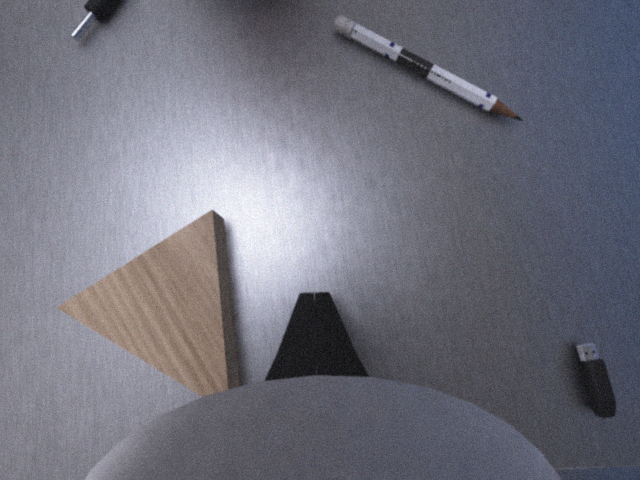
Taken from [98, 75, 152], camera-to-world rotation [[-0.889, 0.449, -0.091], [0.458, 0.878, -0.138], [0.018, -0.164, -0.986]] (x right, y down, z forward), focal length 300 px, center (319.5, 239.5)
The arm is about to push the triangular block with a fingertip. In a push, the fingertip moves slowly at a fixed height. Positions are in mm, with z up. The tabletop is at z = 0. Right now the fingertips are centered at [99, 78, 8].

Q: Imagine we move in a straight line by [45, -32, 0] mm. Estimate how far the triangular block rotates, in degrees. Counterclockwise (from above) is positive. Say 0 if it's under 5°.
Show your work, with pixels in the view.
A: The push goes from [314, 295] to [200, 279].
In the view, it goes mostly left.
The center of mass is at [175, 305].
The push's line passes above the center of mass.
Pushing left, above the center of mass, turns it counterclockwise.
Answer: 8
